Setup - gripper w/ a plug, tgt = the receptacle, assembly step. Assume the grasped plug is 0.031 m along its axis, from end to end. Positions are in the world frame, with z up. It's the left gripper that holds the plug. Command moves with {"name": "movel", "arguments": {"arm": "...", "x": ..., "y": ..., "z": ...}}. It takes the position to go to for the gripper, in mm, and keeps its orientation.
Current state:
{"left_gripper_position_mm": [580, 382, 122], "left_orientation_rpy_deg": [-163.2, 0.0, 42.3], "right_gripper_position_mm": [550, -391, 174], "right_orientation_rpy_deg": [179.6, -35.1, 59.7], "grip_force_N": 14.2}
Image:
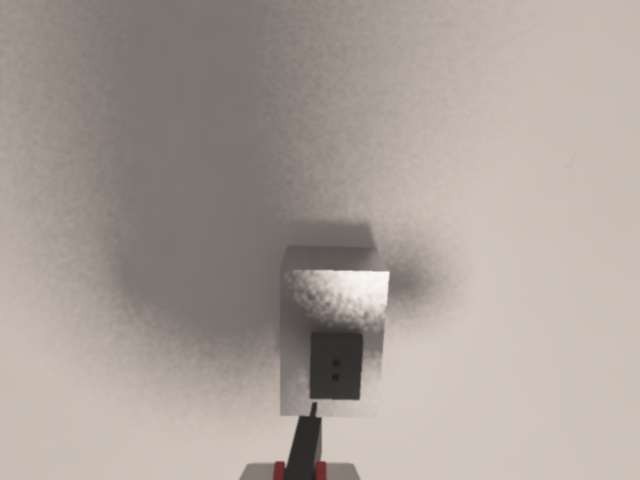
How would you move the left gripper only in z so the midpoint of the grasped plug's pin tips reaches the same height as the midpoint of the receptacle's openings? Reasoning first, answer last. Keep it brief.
Now at [580, 382, 122]
Move by [0, 0, -11]
x: 580 + 0 = 580
y: 382 + 0 = 382
z: 122 - 11 = 111
So: {"name": "movel", "arguments": {"arm": "left", "x": 580, "y": 382, "z": 111}}
